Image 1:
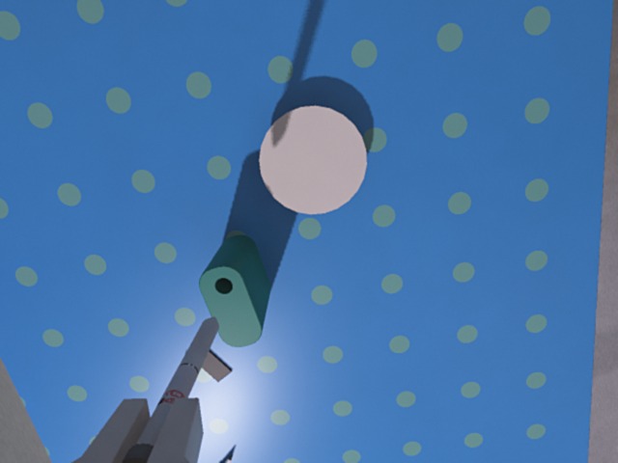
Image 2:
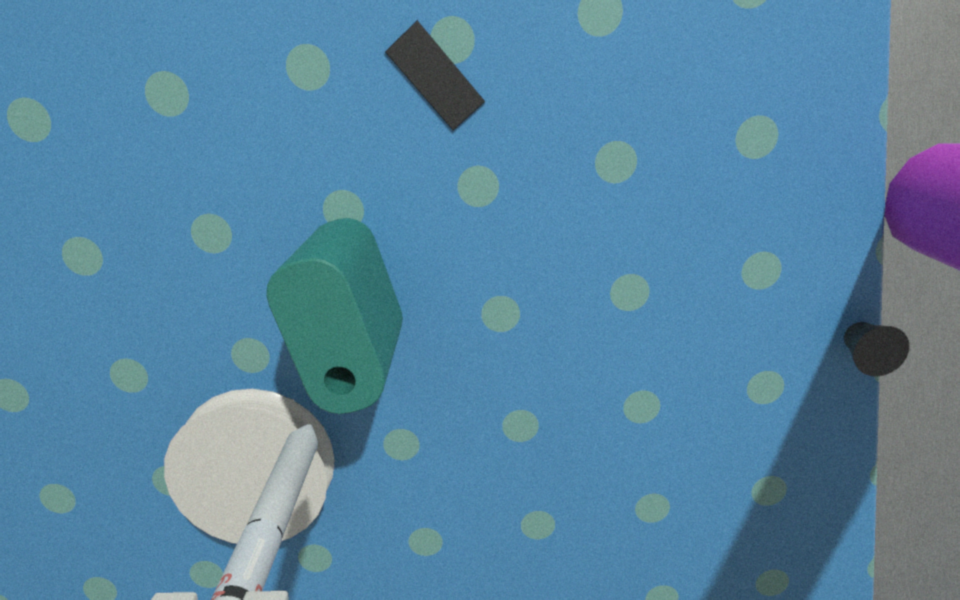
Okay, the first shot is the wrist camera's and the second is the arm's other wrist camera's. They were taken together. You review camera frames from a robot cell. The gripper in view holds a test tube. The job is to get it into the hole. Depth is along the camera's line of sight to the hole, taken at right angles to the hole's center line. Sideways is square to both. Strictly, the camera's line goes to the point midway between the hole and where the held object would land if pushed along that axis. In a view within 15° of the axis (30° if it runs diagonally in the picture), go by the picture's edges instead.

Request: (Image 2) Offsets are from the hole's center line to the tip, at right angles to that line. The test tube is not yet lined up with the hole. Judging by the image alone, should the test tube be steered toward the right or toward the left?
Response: Toward the right
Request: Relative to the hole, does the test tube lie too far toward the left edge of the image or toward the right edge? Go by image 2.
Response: It lies too far toward the left edge.
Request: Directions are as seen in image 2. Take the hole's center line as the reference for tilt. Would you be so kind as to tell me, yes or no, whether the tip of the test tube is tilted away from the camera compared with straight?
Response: No
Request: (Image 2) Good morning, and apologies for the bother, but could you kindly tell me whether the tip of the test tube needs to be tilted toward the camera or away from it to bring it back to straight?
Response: Away
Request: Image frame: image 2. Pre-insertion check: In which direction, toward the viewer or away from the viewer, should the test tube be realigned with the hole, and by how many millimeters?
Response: Away from the viewer, 0.9 mm
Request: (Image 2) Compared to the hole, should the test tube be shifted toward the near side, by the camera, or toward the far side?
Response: Toward the far side, 0.9 mm.
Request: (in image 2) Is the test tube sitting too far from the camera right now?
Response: No
